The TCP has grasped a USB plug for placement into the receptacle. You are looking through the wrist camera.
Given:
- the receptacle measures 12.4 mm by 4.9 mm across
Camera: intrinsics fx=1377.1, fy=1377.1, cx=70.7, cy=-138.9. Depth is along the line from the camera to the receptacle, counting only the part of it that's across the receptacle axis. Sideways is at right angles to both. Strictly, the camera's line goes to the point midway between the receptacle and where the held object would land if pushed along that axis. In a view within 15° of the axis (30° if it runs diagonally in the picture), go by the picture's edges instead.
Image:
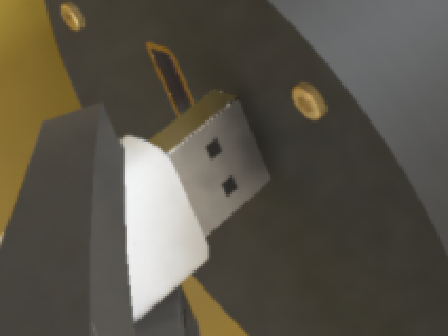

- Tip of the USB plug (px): (243, 133)
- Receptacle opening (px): (178, 91)
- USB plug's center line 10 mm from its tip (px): (182, 184)
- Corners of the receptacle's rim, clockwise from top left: (149, 46), (170, 54), (206, 136), (185, 126)
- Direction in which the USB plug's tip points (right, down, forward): [0.75, -0.49, 0.44]
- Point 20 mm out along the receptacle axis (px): (53, 181)
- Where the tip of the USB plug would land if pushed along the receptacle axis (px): (254, 125)
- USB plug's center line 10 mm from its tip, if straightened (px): (178, 182)

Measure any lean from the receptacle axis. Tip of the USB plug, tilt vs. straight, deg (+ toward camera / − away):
-3°

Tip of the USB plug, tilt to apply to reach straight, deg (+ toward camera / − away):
3°

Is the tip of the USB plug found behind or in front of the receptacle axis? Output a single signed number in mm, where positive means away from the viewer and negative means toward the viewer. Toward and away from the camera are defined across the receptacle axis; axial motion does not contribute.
-13.1

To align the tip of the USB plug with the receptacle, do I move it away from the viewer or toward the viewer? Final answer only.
Away
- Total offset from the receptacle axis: 15.7 mm
